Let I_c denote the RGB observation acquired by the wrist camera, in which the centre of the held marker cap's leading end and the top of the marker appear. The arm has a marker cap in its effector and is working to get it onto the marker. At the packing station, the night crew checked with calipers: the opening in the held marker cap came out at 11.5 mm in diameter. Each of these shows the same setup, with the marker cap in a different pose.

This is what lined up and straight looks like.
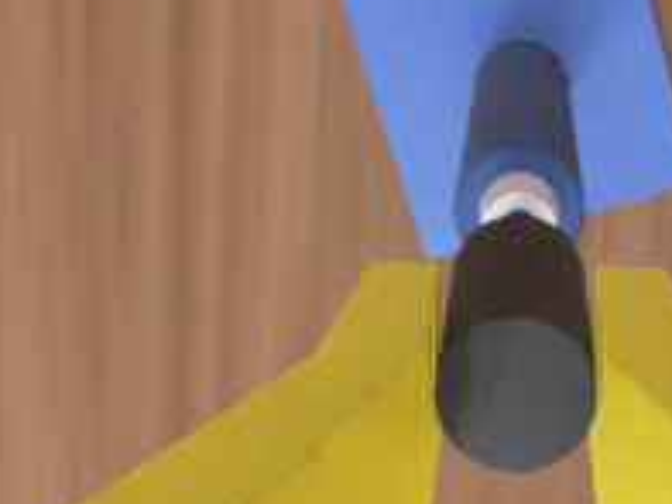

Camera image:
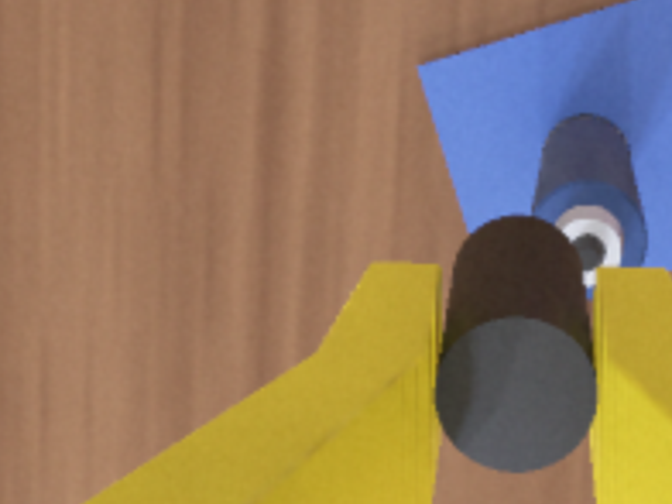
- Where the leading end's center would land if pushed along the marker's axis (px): (528, 227)
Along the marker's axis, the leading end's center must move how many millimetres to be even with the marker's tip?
Hard to tell from nearly end-on: roughly 23 to 47 mm. A look from the side would help.

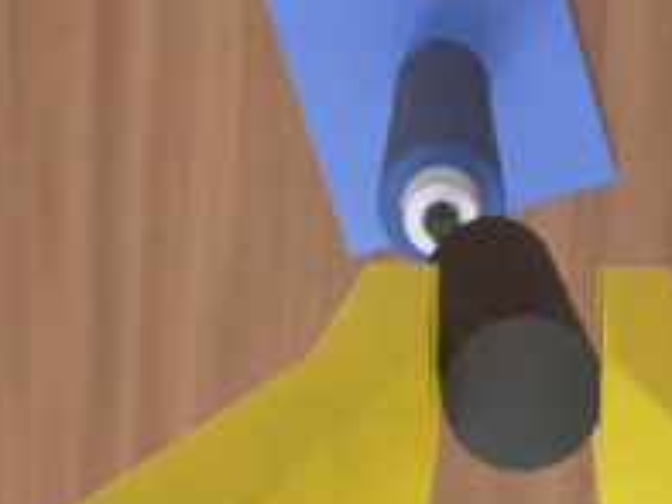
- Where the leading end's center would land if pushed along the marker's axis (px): (485, 232)
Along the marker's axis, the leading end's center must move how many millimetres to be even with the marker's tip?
Hard to tell from nearly end-on: roughly 10 to 33 mm. A look from the side would help.

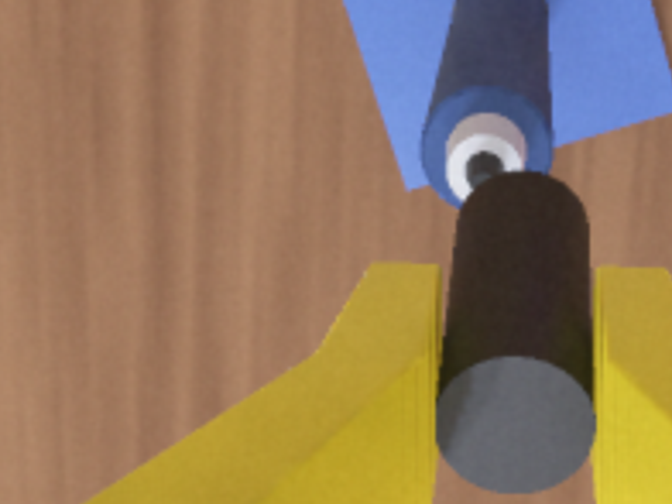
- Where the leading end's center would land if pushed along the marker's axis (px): (523, 188)
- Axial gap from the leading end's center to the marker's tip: 17 mm

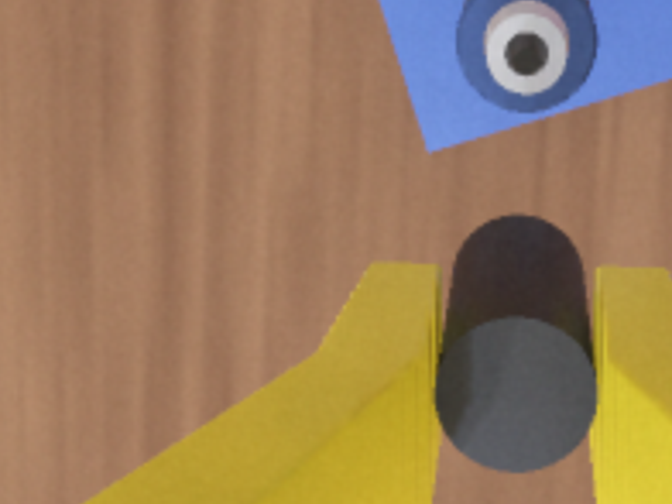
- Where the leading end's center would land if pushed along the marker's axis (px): (518, 261)
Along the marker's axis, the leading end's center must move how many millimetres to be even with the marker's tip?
Hard to tell from nearly end-on: roughly 0 to 16 mm. A look from the side would help.

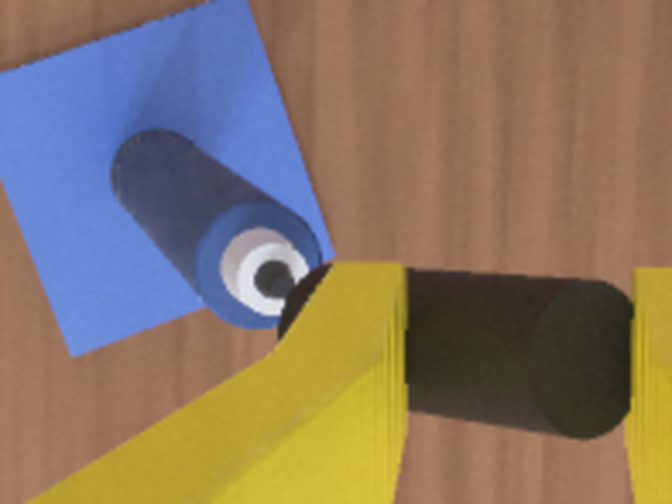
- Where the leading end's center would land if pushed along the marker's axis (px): (282, 285)
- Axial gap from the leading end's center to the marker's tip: 27 mm

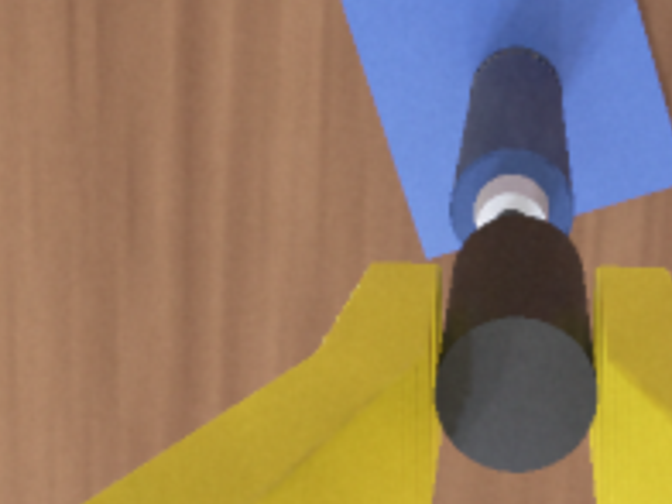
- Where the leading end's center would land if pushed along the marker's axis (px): (519, 217)
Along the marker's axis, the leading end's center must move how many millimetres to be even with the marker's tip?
Hard to tell from nearly end-on: roughly 17 to 40 mm. A look from the side would help.
